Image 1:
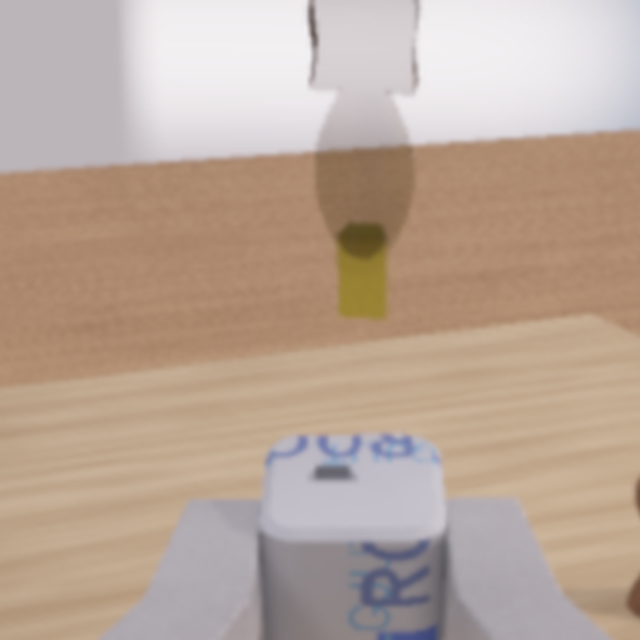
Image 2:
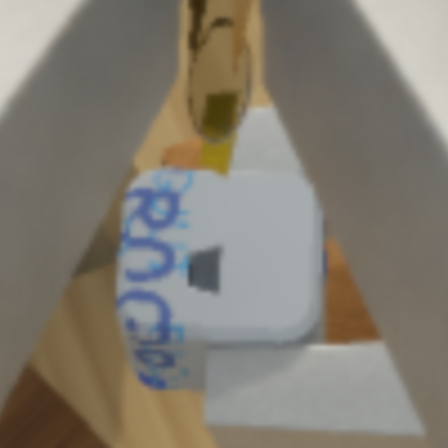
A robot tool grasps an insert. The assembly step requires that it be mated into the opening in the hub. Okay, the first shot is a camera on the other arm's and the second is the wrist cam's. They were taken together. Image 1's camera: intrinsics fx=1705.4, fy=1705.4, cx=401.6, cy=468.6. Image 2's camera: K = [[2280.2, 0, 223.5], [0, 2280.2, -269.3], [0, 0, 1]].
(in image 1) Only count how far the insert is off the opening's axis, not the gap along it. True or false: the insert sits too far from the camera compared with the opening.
False

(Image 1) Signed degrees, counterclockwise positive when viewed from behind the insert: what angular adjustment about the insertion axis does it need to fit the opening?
+9

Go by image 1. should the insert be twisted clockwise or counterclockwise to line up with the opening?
counterclockwise

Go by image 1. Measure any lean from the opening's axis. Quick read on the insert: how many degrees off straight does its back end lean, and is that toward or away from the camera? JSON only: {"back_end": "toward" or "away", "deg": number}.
{"back_end": "toward", "deg": 4}

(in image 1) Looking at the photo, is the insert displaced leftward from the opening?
No

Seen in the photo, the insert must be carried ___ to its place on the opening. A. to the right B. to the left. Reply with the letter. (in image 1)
B

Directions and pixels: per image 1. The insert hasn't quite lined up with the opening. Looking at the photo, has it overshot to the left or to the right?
It has overshot to the right.
